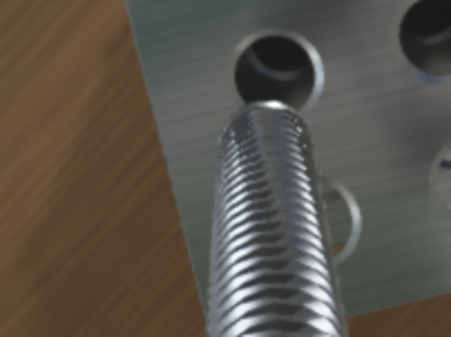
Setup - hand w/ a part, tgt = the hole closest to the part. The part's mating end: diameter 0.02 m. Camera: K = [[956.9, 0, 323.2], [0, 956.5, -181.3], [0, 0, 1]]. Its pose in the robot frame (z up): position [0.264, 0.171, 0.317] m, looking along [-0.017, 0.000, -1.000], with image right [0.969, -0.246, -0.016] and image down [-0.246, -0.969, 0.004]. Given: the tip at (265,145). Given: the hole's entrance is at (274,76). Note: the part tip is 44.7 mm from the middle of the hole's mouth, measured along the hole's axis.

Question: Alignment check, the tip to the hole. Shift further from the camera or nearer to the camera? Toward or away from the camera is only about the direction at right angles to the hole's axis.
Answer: nearer
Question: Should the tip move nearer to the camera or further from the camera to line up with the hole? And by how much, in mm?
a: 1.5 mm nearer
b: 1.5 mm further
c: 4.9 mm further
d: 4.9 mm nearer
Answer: a
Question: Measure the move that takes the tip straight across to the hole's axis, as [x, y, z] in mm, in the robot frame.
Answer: [-0.7, 2.1, 0.0]
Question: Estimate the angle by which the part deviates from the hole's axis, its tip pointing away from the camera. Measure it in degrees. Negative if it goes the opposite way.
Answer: -3
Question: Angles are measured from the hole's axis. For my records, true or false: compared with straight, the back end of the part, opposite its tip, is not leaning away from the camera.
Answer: False
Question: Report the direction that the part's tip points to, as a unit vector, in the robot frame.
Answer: [-0.08, 0.09, -0.99]
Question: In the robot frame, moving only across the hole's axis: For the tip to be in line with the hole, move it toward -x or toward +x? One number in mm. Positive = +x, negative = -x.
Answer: -0.7
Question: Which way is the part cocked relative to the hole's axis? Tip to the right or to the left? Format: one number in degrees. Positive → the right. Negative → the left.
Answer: -6
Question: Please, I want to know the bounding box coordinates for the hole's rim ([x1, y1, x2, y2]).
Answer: [234, 36, 315, 117]
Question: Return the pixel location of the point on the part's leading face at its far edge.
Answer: (255,187)
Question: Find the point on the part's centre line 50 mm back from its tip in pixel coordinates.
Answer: (272,279)
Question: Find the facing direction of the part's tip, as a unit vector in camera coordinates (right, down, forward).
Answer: [-0.08, -0.07, 0.99]
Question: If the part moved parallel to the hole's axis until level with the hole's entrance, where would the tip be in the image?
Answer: (279,84)
